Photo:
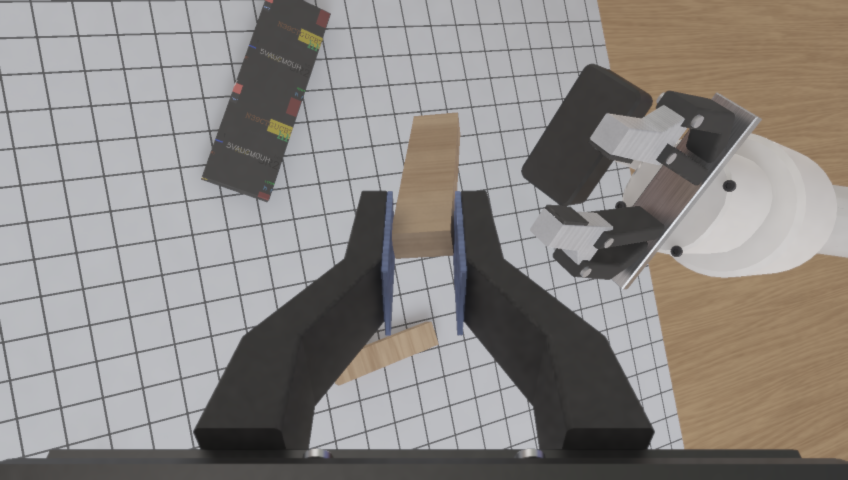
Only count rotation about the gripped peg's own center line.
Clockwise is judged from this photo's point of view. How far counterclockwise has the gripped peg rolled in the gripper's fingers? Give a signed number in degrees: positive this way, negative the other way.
7.5
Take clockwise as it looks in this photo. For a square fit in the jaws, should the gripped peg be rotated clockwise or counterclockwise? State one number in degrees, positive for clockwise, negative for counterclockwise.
7.5
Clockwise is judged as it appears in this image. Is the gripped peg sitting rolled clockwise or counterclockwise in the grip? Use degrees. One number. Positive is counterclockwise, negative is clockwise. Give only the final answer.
7.5
